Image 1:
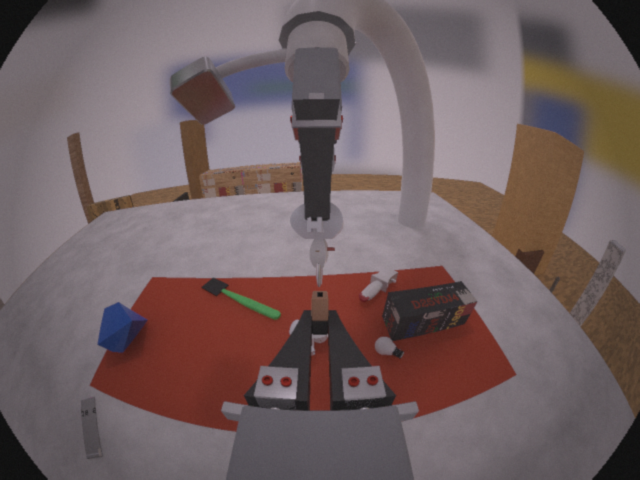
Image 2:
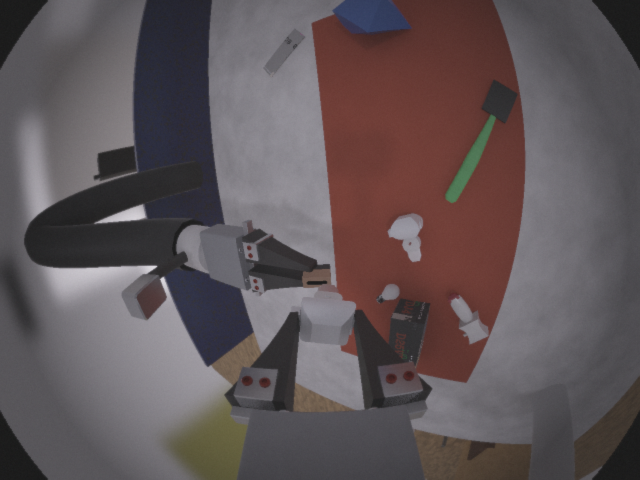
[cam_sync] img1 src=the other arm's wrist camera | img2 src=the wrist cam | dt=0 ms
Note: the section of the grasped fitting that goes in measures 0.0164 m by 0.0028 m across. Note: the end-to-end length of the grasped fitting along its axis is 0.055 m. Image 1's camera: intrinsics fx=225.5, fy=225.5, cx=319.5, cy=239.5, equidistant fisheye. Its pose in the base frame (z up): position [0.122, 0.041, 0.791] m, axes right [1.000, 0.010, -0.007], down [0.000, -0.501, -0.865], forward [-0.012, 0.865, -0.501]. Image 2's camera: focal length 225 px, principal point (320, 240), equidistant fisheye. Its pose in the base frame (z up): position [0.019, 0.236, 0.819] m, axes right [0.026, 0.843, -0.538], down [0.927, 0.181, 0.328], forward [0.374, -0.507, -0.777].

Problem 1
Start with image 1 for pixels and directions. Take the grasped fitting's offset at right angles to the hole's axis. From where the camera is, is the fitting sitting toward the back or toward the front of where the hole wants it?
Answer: back
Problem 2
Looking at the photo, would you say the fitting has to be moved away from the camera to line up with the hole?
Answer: No
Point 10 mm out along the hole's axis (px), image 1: (319, 279)
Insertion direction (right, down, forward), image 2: [0.00, -0.37, 0.93]
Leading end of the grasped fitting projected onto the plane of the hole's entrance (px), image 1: (319, 291)
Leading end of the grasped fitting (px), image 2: (328, 285)
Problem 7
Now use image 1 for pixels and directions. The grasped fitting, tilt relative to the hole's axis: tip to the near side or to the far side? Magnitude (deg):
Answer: 3.6° to the far side
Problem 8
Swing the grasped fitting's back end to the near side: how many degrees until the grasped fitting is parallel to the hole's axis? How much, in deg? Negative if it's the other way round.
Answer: -3.6
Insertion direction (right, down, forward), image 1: [0.00, 1.00, -0.04]
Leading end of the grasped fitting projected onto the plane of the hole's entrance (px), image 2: (328, 282)
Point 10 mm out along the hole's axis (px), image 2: (316, 289)
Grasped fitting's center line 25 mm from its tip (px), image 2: (327, 304)
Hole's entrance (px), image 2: (316, 282)
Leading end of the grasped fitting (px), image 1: (319, 285)
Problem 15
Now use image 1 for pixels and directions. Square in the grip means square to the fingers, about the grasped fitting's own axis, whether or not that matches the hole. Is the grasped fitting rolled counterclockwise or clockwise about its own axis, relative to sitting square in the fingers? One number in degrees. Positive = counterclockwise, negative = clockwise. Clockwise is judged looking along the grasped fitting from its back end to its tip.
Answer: -7.3
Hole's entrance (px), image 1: (319, 294)
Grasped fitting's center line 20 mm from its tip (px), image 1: (319, 256)
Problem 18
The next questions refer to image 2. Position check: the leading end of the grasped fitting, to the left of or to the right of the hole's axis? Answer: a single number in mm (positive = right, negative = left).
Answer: 9
